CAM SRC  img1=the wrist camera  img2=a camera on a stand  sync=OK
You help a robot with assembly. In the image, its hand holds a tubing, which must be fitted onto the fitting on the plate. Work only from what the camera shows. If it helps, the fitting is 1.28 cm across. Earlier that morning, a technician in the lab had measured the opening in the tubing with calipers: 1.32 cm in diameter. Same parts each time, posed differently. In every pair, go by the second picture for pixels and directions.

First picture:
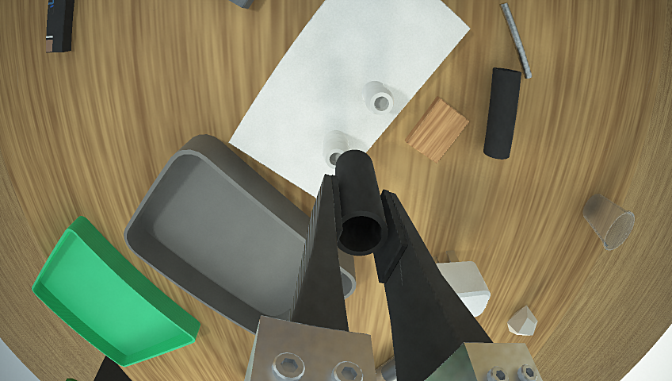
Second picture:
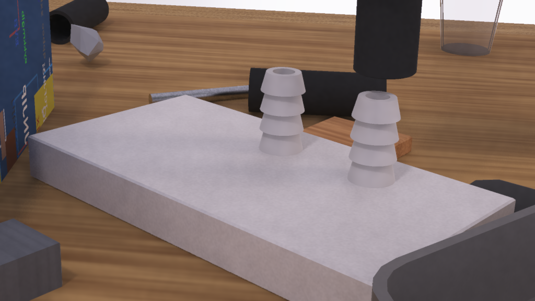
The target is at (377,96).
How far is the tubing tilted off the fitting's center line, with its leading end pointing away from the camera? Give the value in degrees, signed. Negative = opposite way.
2
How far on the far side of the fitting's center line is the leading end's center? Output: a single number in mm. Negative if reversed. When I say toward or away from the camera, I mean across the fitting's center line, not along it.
7.8
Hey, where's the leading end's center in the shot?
(384,70)

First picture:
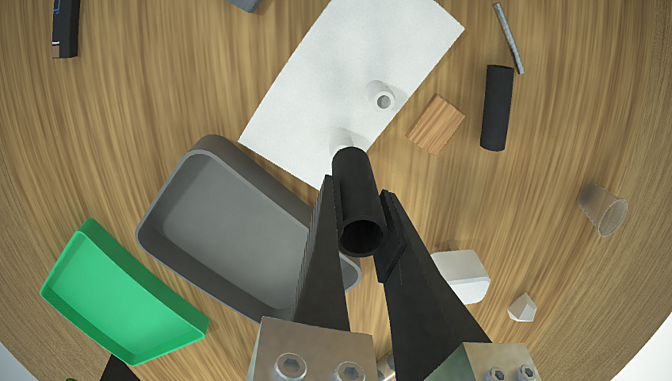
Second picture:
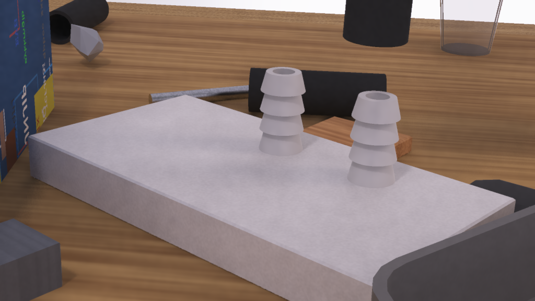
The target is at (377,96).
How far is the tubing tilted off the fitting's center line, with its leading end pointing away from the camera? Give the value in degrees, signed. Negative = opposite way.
1
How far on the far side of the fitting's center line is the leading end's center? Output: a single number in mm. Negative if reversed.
2.8
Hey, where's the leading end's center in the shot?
(375,39)

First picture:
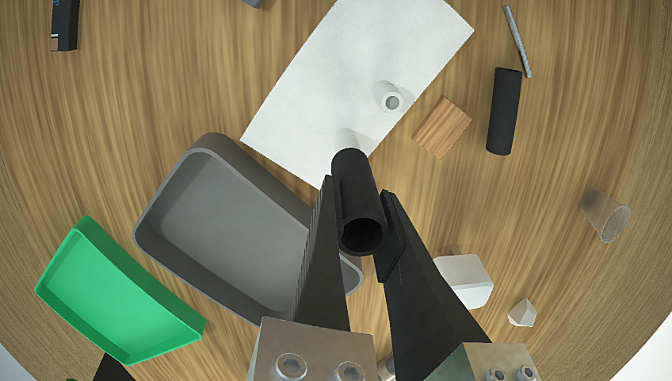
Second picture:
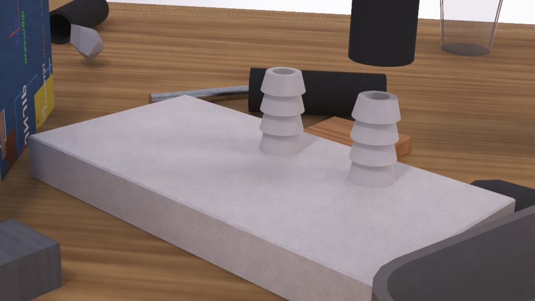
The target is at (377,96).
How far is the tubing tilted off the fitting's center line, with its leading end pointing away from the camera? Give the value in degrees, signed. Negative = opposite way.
0
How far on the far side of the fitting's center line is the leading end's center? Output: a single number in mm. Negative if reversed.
0.0
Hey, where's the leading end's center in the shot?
(380,58)

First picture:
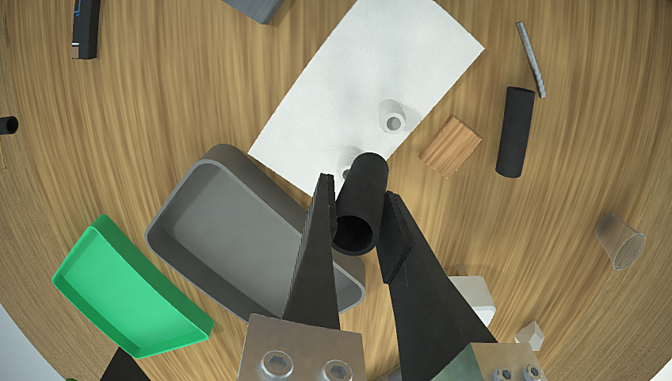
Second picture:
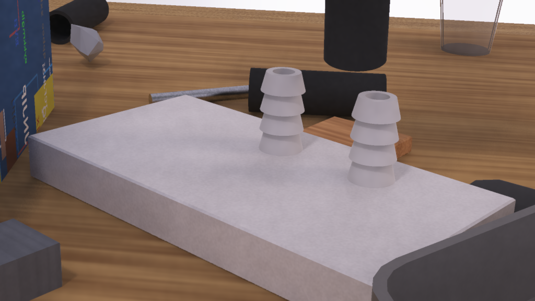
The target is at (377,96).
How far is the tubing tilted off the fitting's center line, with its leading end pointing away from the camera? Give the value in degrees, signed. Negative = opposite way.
8
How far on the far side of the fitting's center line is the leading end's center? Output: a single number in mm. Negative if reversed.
9.1
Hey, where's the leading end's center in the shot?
(354,59)

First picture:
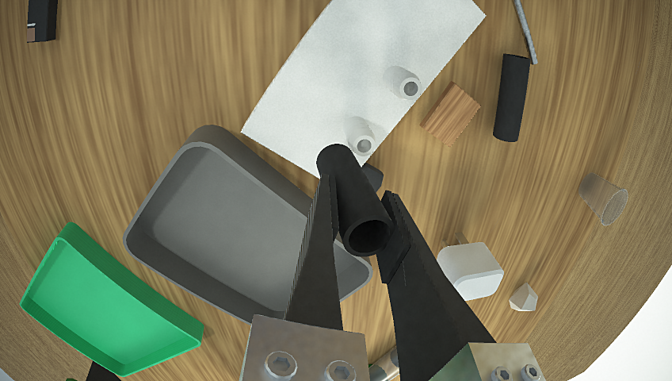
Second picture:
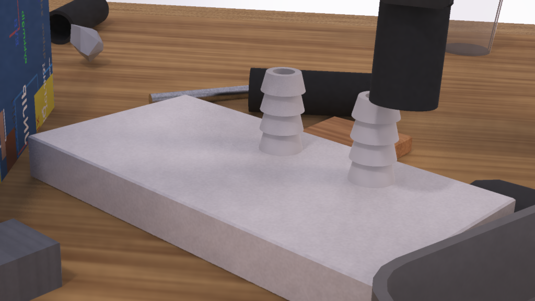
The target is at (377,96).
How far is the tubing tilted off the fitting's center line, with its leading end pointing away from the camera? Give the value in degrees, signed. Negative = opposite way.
-6
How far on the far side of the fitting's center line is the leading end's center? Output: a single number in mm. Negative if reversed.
-12.6
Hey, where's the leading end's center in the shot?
(403,103)
